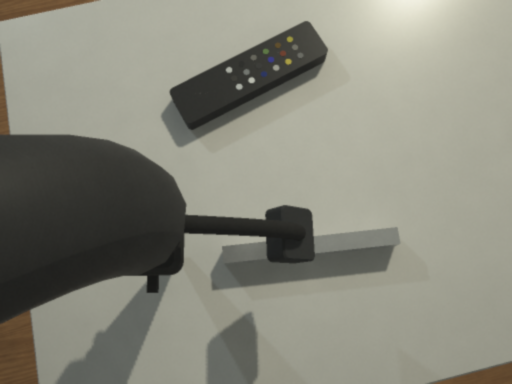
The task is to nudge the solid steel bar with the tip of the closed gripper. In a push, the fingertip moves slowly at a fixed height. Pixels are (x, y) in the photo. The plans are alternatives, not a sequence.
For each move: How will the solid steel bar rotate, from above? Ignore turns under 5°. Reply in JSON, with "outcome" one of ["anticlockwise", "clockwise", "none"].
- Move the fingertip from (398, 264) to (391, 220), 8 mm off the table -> {"outcome": "anticlockwise"}
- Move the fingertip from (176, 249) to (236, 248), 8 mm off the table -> {"outcome": "none"}
